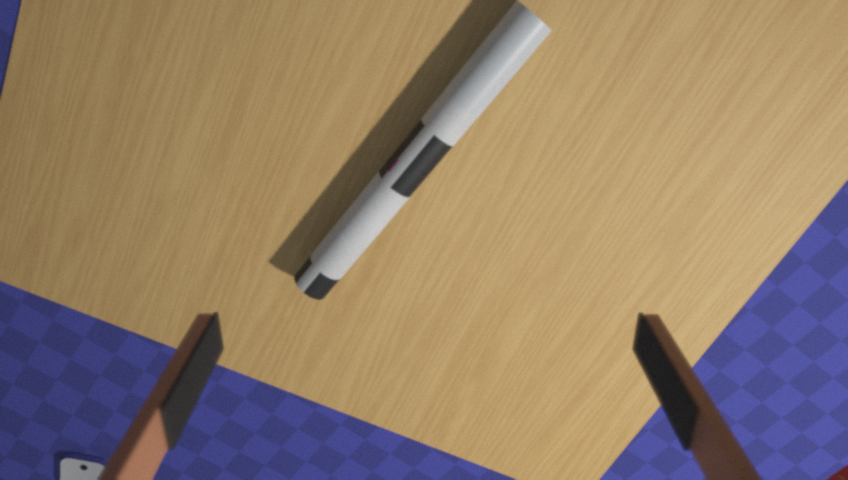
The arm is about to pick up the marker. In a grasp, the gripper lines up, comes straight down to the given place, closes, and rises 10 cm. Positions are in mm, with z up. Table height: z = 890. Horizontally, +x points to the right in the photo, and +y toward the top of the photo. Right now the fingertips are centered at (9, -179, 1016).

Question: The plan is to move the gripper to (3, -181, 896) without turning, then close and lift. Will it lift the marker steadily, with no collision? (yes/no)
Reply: yes
